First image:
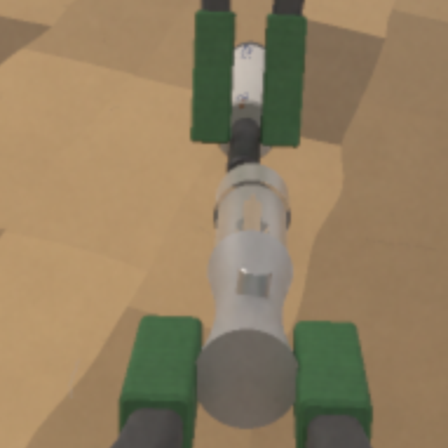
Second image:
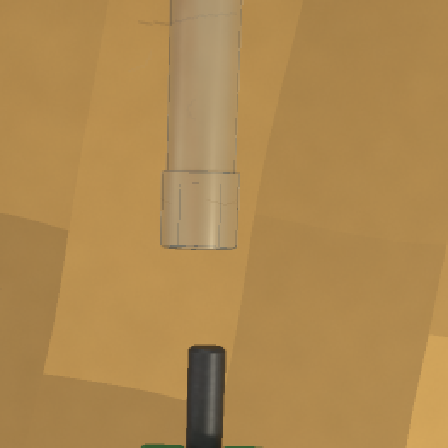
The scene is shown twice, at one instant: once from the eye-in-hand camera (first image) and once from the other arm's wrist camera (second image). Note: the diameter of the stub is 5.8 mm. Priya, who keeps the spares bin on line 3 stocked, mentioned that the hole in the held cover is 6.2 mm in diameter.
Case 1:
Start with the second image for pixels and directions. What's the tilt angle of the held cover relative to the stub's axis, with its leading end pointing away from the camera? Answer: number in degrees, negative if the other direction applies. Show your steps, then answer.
Leading end at (198, 247)
30 mm back along its center line: (205, 32)
If it were straight, that would be at (205, 32)
The difference has a component of 0.0 px away from the camera
At about 1.16 px/mm, that's 0.0 / 1.16 = 0.0 mm
Its tail end leans asin(0.0 / 30) = 0° that way
Final answer: 0
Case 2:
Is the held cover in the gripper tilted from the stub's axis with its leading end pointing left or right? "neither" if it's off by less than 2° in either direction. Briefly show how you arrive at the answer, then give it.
Leading end at (198, 247)
30 mm back along its center line: (205, 32)
If it were straight, that would be at (205, 32)
The difference has a component of 0.0 px left
At about 7.06 px/mm, that's 0.0 / 7.06 = 0.0 mm
Its tail end leans asin(0.0 / 30) = 0° that way
Final answer: neither
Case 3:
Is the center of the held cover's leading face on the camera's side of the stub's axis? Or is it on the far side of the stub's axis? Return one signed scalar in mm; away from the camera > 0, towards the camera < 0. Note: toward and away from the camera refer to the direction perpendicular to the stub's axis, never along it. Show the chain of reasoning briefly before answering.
The second image: leading end at (198, 247), stub at (207, 347)
The first image: leading end at (252, 199), stub at (242, 173)
Let g be the gap along the axis, d the offset away from the second image's camera, and s the offset to the right in the second image
s ≈ -1.8 mm
In the second image it looks 14.8 mm out along the axis: 0.99 g + 0.16 d = 14.8
In the first image it looks 3.9 mm out along the axis: 0.23 g + 0.97 d + 0.02 s = 3.9
Solving: g = 14.9 mm, d = 0.5 mm
Final answer: 0.5
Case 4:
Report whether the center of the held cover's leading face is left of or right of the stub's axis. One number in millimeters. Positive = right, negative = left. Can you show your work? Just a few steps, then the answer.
Leading end at (198, 247), stub at (207, 347)
Gap along the axis ≈ 14.9 mm
Pushed straight on, it lands at (195, 346)
Its miss has a component of 11.8 px left
Scale that way ≈ 6.51 px/mm
Offset = 11.8 / 6.51 = 1.8 mm
Final answer: -1.8
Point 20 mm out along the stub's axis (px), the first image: (240, 204)
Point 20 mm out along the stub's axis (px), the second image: (211, 213)
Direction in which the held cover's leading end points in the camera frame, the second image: [-0.03, 0.97, 0.25]
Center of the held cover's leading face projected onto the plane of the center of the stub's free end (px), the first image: (253, 176)
